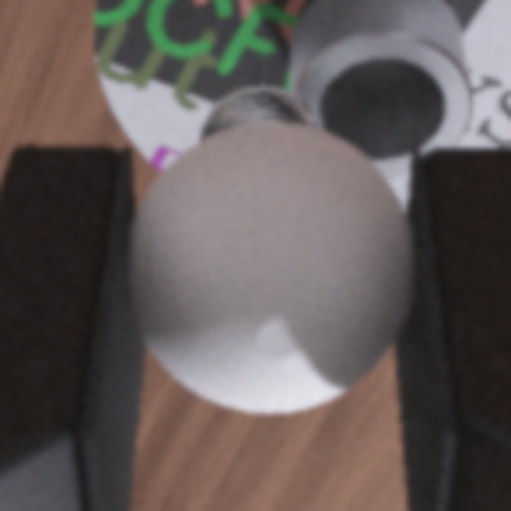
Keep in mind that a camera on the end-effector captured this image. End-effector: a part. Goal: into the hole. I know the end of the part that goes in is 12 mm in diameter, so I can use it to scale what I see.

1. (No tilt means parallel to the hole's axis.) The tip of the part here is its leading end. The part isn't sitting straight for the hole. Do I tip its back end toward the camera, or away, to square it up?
Away

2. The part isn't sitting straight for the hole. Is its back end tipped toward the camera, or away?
Toward

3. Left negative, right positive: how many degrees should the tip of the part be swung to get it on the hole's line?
3.5°

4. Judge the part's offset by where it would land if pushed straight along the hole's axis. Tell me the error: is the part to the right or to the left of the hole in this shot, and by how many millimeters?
To the left, 12.2 millimeters

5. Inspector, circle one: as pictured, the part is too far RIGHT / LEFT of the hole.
Left
